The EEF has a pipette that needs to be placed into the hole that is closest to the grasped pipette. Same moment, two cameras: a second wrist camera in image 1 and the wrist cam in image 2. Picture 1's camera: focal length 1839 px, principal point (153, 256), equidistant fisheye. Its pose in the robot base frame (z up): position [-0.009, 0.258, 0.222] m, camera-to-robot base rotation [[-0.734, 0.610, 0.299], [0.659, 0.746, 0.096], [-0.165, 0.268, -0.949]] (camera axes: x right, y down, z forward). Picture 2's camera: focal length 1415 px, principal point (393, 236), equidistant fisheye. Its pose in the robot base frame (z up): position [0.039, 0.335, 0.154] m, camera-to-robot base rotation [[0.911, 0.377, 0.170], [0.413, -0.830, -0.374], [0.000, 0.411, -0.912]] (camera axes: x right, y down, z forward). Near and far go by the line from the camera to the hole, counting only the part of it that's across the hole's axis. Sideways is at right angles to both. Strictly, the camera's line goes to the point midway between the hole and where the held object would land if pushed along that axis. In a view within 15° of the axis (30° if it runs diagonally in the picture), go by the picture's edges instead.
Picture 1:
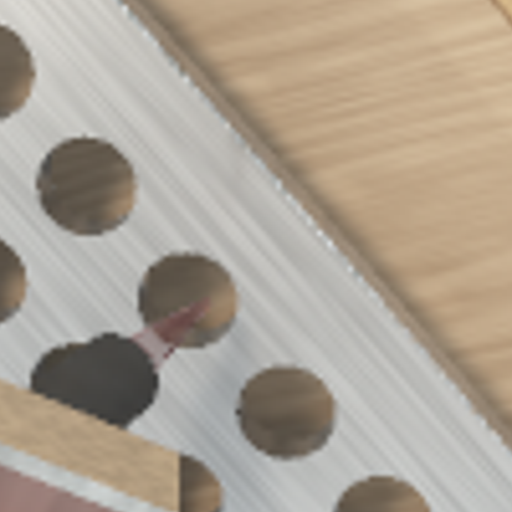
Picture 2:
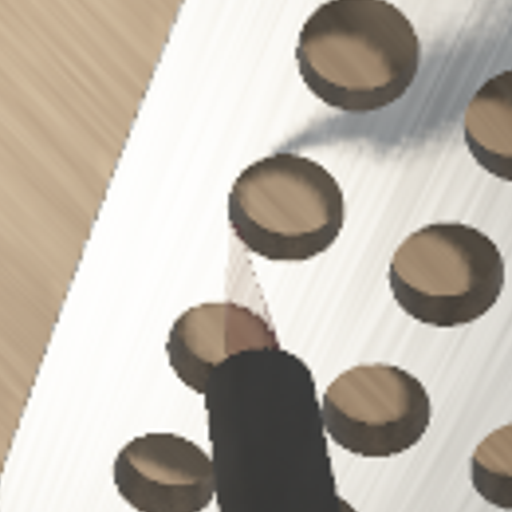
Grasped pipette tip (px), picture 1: (207, 301)
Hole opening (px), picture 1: (187, 301)
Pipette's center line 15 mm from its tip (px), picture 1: (144, 353)
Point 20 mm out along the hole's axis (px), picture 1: (157, 359)
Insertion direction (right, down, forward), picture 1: [0.16, -0.27, 0.95]
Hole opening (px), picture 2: (286, 209)
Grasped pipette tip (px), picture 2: (234, 227)
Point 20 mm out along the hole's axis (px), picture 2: (268, 306)
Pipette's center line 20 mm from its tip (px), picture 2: (258, 381)
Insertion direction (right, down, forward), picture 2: [0.00, -0.41, 0.91]
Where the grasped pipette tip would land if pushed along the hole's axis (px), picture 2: (243, 189)
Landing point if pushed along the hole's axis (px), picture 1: (218, 278)
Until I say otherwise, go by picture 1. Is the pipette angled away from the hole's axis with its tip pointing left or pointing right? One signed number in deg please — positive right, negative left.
13
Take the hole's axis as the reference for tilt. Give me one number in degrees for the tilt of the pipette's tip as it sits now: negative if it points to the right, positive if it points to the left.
-13°
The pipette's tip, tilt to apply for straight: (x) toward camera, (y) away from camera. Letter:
y
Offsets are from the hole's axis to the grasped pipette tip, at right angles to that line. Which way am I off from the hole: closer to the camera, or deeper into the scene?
Closer to the camera.
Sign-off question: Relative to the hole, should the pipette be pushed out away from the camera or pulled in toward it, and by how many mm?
Out away from the camera, 3.9 mm
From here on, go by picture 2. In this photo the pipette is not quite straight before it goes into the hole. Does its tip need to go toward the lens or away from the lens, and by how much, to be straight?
Away from the lens, 11°
